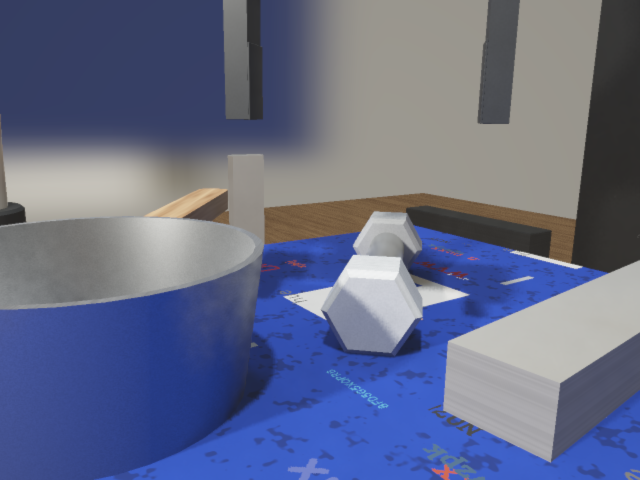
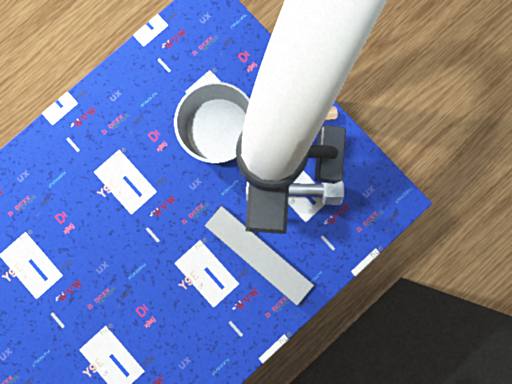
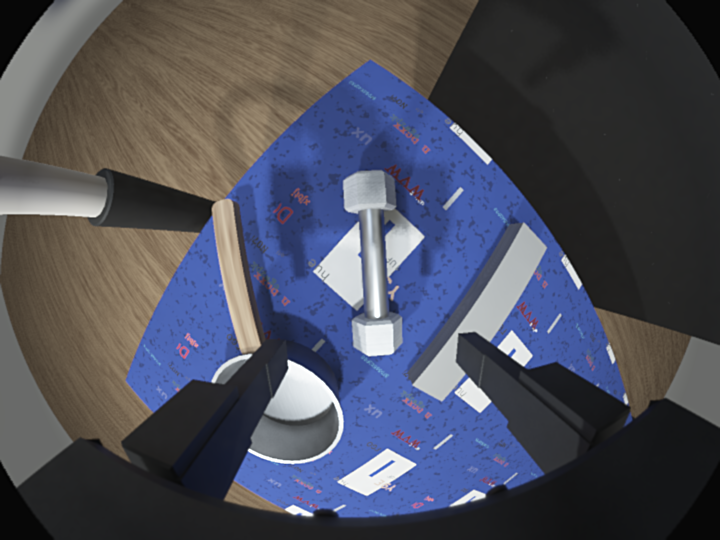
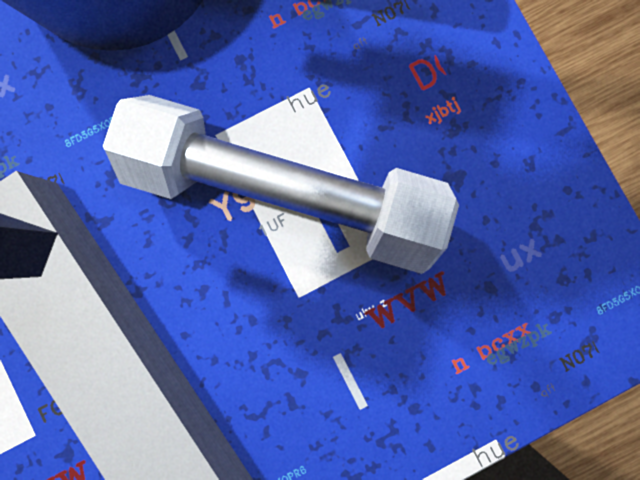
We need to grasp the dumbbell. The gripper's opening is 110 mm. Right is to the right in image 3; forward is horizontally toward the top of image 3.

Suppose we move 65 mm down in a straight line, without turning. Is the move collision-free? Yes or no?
Yes
